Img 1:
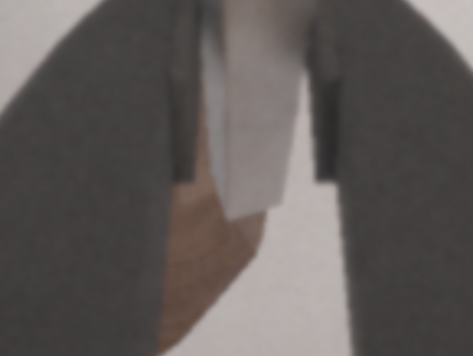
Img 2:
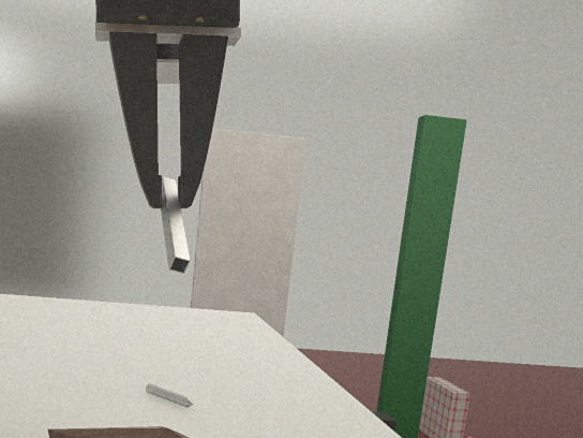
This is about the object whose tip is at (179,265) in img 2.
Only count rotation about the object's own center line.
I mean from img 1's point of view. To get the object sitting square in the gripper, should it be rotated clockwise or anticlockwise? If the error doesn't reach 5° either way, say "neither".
Clockwise
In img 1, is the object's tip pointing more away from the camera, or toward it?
Away
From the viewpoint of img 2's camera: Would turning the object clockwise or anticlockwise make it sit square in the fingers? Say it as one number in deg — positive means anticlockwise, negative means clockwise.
18
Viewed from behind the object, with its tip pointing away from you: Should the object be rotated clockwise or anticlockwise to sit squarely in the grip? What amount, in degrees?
Clockwise, 18°
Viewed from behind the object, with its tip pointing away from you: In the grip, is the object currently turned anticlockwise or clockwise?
Anticlockwise
